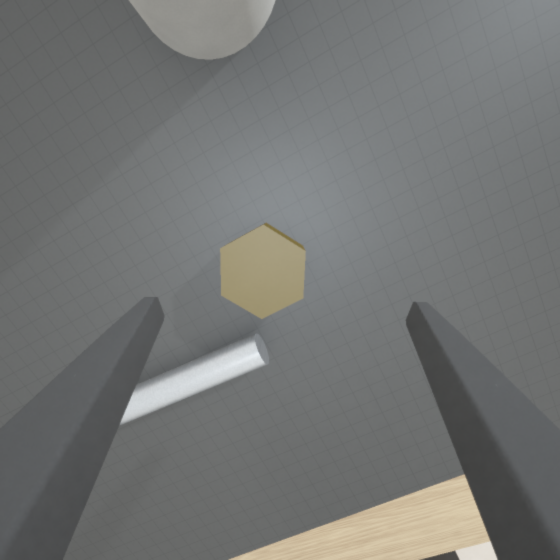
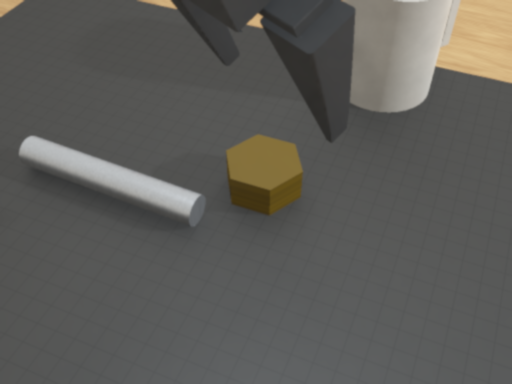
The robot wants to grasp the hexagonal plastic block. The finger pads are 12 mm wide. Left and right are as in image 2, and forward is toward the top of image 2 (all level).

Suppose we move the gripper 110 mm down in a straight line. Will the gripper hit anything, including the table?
Yes
